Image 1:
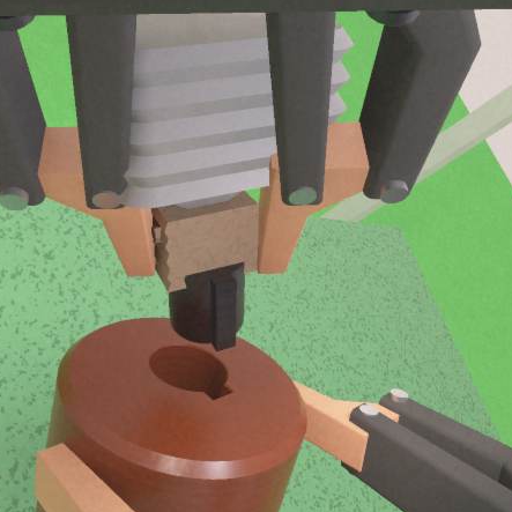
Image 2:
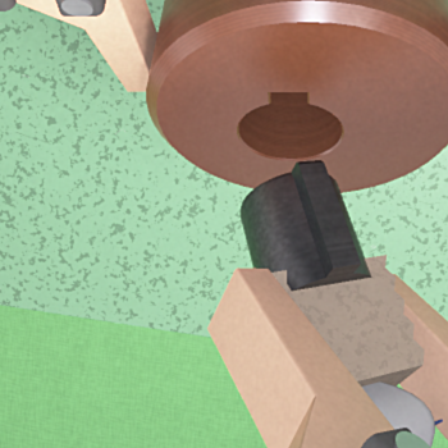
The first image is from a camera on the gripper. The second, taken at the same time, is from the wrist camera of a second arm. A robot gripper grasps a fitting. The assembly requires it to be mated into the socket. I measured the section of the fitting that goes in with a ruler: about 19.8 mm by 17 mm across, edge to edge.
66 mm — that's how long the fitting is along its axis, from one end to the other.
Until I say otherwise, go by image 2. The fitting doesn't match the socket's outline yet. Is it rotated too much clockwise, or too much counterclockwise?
It's rotated too much clockwise.
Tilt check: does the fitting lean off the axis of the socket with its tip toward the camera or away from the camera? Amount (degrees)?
0°
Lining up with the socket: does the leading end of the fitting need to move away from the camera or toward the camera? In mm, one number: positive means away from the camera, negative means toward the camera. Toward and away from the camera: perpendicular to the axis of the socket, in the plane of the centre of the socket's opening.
+2
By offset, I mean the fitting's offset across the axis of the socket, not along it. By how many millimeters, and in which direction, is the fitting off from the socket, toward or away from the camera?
2 mm toward the camera
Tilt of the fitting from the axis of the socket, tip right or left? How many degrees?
Left, 17°
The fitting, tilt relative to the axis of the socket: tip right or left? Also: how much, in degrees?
Left, 17°
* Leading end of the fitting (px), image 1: (207, 320)
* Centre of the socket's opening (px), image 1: (188, 366)
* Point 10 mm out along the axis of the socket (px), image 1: (197, 330)
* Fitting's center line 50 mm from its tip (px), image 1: (202, 109)
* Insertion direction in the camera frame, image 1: [-0.22, 0.92, 0.32]
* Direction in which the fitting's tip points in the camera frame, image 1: [0.01, 0.87, 0.50]
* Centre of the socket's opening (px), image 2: (290, 133)
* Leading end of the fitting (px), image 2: (288, 196)
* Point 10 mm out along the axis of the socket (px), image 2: (289, 182)
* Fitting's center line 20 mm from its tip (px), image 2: (325, 315)
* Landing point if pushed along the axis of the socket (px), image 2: (289, 127)
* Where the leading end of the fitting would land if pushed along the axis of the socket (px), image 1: (194, 370)
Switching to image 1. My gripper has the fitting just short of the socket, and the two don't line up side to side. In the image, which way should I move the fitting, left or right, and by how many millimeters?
Left, 2 mm
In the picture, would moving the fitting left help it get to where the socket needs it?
Yes
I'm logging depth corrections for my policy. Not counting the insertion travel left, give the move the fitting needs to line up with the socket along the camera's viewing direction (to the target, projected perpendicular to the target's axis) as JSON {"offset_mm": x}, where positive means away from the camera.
{"offset_mm": 1}
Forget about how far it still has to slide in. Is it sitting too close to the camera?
Yes
